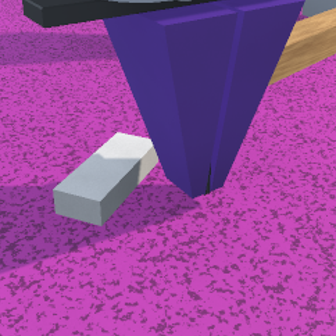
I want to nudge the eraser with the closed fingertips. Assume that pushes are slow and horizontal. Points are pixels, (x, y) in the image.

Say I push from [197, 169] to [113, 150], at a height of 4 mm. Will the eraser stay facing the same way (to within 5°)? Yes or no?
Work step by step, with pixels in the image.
In the image, it goes mostly left.
The center of mass is at [110, 174].
The push's line passes above the center of mass.
Pushing left, above the center of mass, turns it counterclockwise.
Answer: No
